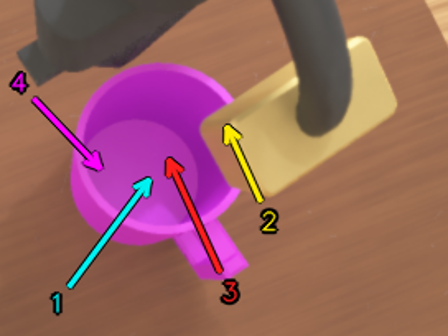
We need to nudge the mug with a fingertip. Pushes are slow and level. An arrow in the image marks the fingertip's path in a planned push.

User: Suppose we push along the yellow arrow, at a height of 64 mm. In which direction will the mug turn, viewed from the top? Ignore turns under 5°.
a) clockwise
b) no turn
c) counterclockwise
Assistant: c

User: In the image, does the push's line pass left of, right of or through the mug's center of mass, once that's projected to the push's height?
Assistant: Right of it

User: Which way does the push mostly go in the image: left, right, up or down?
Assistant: up
